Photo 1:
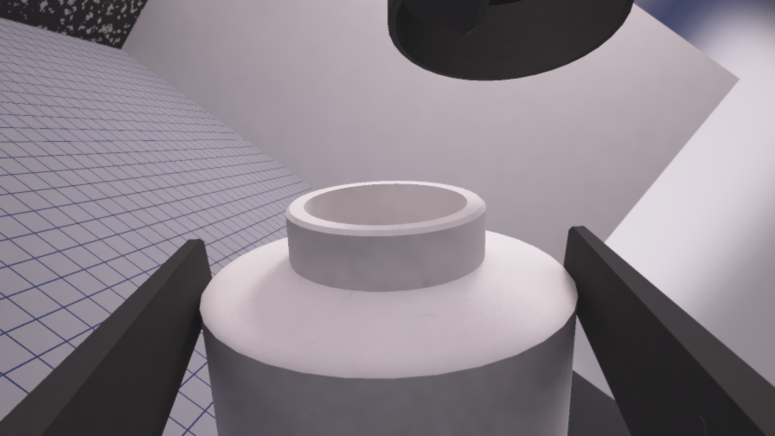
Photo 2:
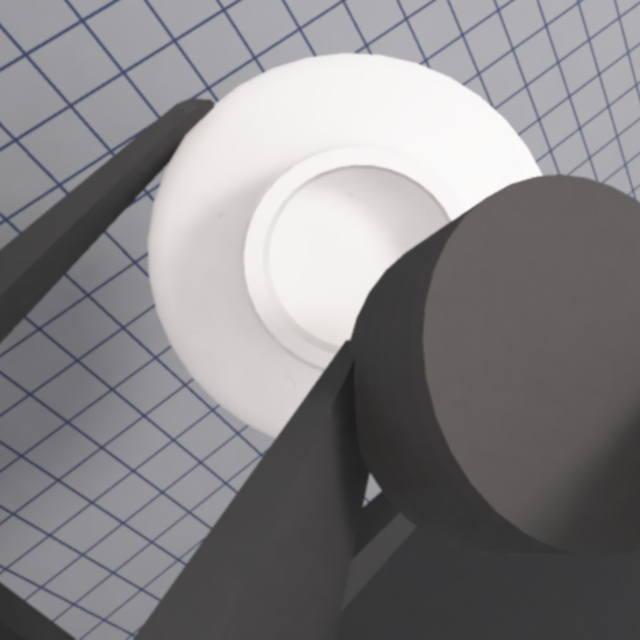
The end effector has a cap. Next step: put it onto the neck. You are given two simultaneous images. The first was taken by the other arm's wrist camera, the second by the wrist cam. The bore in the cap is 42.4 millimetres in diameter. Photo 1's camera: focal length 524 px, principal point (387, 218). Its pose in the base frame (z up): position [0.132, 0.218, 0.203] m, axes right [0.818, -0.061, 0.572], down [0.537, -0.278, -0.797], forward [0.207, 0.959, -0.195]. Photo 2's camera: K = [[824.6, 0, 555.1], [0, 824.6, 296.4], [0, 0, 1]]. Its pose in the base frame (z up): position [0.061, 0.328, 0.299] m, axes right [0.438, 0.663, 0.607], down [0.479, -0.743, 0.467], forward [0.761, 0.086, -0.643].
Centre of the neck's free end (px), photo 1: (385, 201)
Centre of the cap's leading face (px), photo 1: (505, 24)
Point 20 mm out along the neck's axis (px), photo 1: (382, 102)
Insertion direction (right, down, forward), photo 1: [0.03, 0.96, 0.28]
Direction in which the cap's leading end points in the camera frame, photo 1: [-0.01, 0.97, -0.23]
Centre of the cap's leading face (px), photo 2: (501, 385)
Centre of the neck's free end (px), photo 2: (364, 262)
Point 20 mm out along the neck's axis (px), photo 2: (364, 268)
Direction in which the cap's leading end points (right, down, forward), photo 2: [-0.56, 0.24, 0.79]
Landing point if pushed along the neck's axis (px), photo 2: (471, 349)
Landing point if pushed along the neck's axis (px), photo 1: (500, 195)
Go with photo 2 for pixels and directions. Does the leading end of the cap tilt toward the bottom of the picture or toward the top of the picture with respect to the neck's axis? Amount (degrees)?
18.3° down
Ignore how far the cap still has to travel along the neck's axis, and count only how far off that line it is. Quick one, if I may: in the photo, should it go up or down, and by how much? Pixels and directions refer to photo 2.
Up, 15.8 mm
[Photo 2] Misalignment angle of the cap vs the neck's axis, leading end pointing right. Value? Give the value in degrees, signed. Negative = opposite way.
-22.2
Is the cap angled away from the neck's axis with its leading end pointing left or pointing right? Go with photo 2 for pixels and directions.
Left
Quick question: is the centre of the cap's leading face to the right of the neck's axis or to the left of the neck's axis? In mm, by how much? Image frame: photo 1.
23.7 mm right
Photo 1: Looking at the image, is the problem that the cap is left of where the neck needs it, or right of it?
It's right of it.
